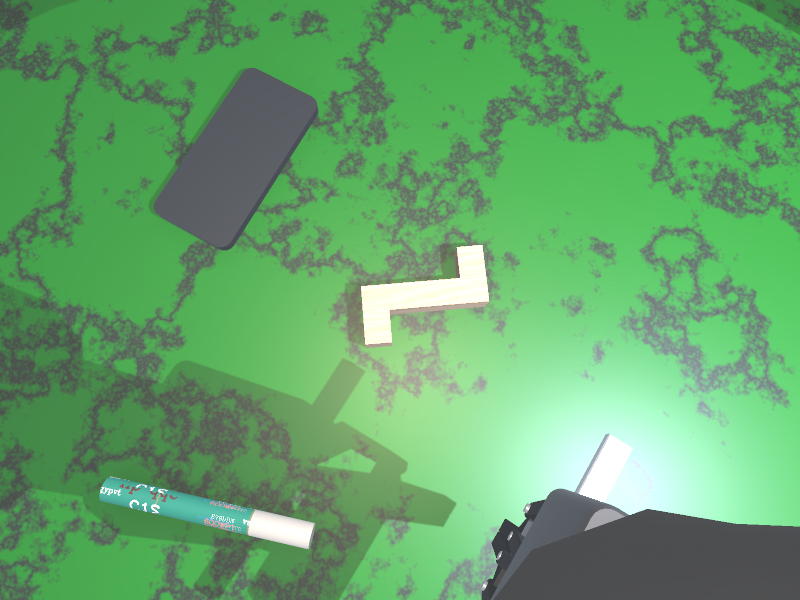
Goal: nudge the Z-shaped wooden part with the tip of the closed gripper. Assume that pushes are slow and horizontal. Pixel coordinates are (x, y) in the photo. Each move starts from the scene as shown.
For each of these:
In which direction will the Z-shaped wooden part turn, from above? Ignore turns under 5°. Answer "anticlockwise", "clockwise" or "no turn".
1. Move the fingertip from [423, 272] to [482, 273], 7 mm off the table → clockwise
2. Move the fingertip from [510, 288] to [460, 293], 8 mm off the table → no turn
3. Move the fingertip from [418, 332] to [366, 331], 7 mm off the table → clockwise
